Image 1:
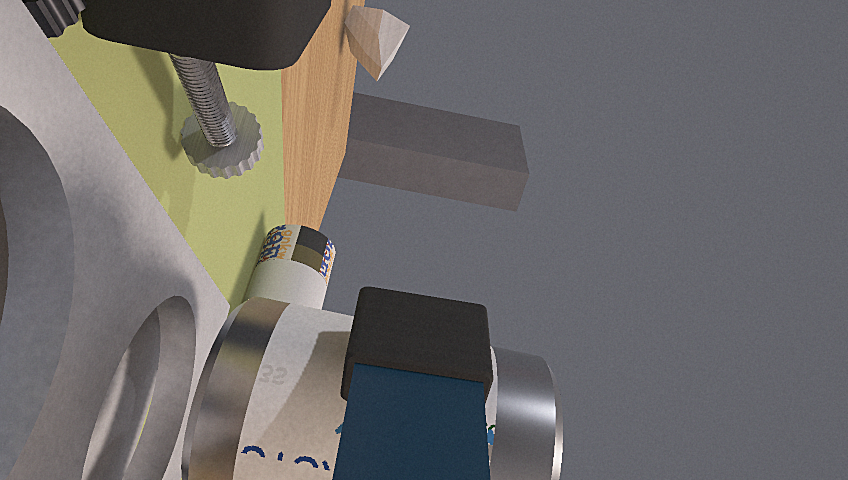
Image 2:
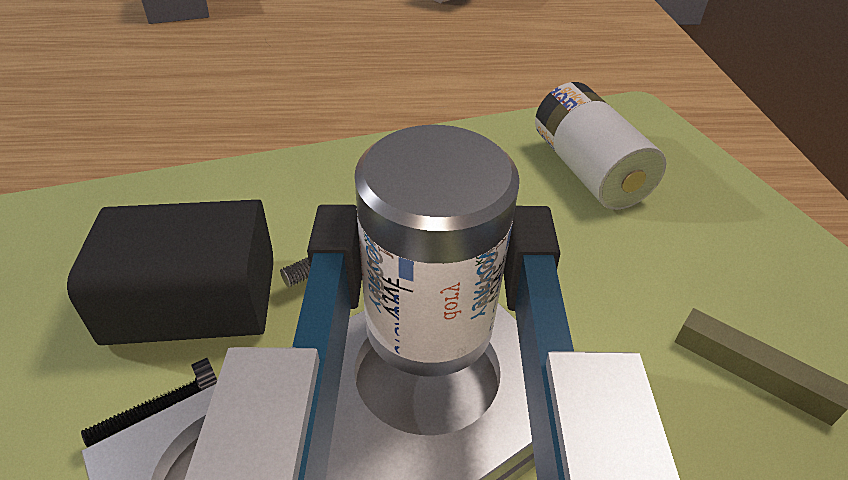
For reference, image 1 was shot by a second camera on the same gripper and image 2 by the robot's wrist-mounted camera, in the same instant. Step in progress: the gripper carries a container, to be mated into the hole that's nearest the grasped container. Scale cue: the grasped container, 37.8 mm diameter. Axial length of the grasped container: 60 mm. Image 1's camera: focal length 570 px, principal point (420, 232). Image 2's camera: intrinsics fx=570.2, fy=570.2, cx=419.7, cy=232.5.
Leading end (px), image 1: (220, 392)
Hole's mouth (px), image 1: (148, 420)
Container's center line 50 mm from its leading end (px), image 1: (480, 446)
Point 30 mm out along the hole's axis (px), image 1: (319, 448)
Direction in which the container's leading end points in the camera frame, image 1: [-0.98, -0.21, -0.03]
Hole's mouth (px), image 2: (427, 367)
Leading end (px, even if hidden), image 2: (429, 324)
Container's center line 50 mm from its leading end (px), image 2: (435, 200)
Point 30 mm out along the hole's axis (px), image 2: (430, 301)
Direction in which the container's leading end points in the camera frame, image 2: [-0.02, 0.71, 0.70]
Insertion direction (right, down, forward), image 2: [-0.01, 0.74, 0.67]
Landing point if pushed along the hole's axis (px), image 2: (428, 344)
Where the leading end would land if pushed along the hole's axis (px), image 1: (169, 384)

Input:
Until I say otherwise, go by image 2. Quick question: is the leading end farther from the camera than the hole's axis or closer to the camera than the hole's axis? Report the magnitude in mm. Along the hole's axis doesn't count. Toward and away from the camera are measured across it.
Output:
Farther, 8.6 mm

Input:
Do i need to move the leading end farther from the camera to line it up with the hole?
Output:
No

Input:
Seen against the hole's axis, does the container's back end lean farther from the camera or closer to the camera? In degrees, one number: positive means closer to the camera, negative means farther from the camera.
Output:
2

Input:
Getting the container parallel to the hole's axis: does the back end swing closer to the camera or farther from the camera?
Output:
Farther

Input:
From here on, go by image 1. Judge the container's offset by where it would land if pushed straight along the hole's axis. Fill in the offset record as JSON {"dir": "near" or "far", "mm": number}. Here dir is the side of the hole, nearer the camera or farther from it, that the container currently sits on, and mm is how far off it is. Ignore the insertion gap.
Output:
{"dir": "far", "mm": 5.5}

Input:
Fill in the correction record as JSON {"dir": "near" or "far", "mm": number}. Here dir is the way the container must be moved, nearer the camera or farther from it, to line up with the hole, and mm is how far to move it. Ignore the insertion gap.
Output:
{"dir": "near", "mm": 5.5}

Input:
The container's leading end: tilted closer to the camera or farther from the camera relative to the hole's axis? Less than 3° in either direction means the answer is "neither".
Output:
neither
